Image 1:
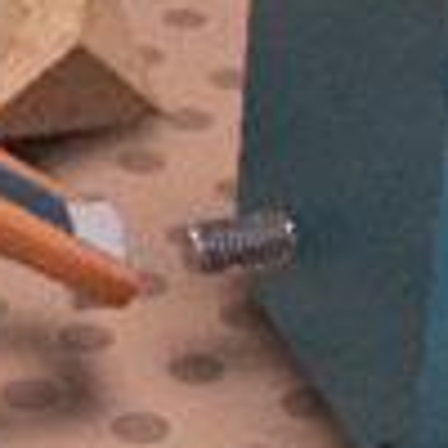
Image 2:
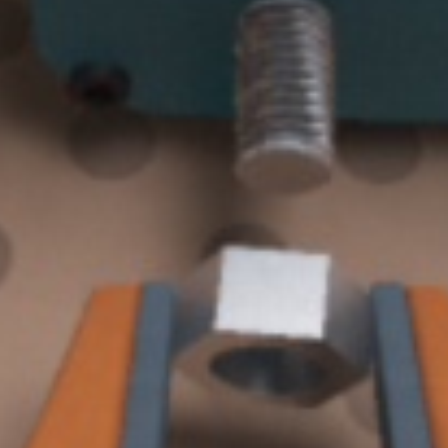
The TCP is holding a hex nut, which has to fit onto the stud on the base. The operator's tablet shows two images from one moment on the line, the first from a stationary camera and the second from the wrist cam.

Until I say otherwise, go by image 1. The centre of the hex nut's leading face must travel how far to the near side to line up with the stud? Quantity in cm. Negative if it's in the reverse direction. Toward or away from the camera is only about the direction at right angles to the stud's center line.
+0.05

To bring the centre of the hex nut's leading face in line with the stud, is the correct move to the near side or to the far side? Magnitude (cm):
near side, 0.05 cm
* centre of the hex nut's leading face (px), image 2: (275, 288)
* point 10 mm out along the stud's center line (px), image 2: (284, 288)

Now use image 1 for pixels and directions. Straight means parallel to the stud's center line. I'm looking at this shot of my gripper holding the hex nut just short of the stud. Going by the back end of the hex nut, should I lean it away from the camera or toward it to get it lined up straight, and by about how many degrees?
Toward the camera, 4°
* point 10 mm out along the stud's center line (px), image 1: (119, 257)
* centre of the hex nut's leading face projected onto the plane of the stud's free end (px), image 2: (275, 171)
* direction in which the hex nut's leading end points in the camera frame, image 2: [0.11, -0.73, 0.67]
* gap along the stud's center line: 1.01 cm
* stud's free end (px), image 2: (284, 172)
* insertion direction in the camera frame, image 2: [0.03, -0.74, 0.67]
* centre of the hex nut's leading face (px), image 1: (117, 254)
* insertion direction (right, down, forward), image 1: [0.95, -0.13, 0.30]

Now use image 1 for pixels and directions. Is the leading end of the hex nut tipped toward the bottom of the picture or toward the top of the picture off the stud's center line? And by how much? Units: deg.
down, 3°

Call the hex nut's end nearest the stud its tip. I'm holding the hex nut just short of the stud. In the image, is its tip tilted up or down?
Down
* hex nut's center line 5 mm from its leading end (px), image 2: (269, 348)
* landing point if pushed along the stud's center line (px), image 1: (186, 246)
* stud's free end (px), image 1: (188, 249)
